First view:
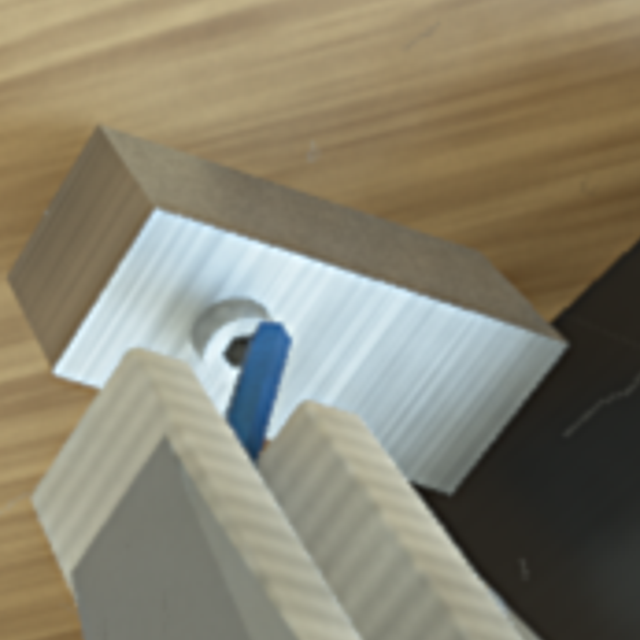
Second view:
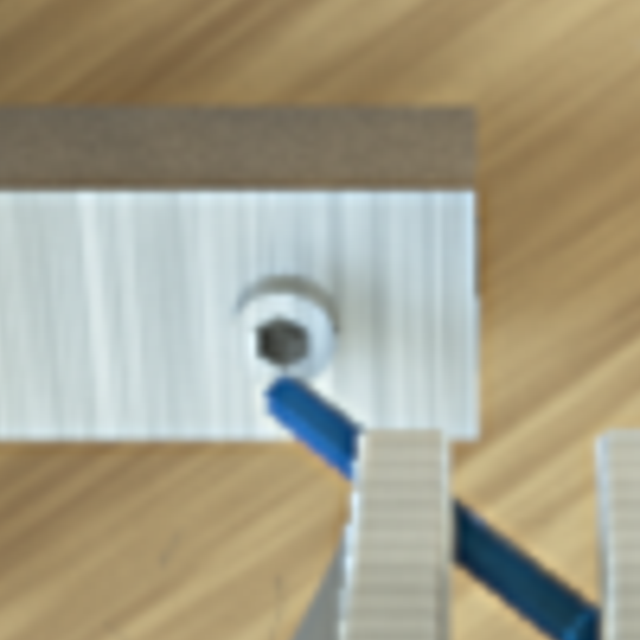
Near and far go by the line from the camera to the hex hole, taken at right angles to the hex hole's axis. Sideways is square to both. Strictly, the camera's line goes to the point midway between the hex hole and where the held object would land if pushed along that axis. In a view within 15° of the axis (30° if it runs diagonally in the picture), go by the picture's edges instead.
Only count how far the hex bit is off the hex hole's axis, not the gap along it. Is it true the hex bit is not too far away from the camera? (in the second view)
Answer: No

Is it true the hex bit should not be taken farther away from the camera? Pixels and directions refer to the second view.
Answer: Yes

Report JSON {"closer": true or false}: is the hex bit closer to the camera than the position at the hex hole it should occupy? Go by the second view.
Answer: {"closer": false}

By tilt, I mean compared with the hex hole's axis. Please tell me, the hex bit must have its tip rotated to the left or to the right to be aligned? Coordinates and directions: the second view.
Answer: To the right.

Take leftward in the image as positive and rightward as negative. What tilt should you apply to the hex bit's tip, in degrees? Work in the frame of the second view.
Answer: -32°

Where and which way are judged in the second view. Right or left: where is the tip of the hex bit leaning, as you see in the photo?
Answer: left

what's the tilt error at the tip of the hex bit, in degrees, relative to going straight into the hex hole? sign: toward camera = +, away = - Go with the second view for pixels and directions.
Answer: -8°

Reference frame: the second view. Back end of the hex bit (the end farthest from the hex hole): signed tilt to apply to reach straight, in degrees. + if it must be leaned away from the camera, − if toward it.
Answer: 8°
